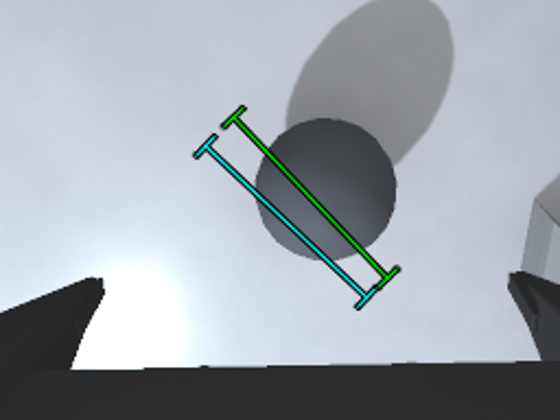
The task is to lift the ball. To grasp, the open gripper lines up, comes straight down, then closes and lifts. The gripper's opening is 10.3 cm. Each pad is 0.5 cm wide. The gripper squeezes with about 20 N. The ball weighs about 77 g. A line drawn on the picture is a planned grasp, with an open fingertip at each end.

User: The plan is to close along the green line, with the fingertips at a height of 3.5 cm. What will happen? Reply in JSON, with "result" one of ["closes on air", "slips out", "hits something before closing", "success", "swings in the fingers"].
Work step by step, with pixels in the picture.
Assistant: Open fingertips: [233, 117] and [387, 278]
Way in: clear.
The fingers overlap it by 2.7 cm from their tips.
Width at the pads: 6.0 cm
Once gripped, the pads press on it about 15° from head-on.
Weight: about 77 g
Center of mass: [325, 188], 0.7 cm horizontally from the middle of where it's gripped
The pads can hold that.
Answer: {"result": "success"}
